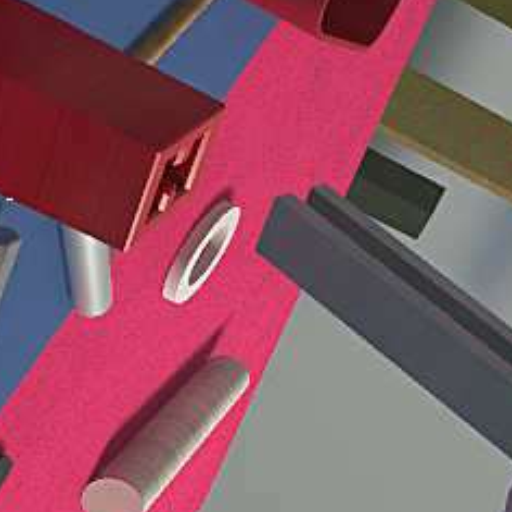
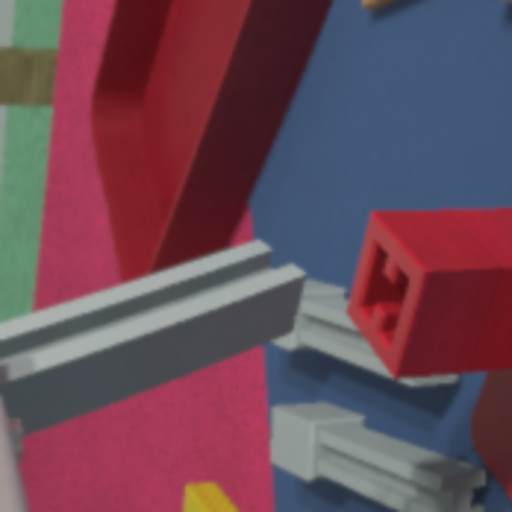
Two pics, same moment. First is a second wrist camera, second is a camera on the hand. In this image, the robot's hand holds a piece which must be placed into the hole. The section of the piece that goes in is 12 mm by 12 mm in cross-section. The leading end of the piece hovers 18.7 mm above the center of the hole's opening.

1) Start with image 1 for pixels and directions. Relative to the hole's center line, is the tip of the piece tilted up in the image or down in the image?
up
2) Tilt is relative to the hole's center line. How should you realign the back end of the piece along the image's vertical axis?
Tilt it up
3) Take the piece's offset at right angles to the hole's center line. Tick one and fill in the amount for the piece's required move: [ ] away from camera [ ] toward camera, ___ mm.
Toward camera, 3.3 mm
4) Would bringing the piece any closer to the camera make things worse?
No
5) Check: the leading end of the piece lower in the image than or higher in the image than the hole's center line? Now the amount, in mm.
2.5 mm higher
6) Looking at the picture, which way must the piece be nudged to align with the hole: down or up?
Down
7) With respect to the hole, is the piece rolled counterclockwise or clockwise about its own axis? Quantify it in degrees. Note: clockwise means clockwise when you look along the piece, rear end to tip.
3 deg clockwise
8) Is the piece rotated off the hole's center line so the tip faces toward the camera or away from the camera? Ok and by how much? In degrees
20 deg away
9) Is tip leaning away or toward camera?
away
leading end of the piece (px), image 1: [290, 216]
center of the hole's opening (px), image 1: [178, 176]
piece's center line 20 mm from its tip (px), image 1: [371, 280]
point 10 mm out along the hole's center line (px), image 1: [233, 203]
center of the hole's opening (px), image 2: [381, 294]
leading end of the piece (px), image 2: [275, 285]
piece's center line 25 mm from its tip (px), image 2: [160, 328]
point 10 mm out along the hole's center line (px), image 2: [330, 296]
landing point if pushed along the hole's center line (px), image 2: [372, 282]
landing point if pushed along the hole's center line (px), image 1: [191, 166]
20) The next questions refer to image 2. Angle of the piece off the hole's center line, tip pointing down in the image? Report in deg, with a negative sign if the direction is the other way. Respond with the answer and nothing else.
-15
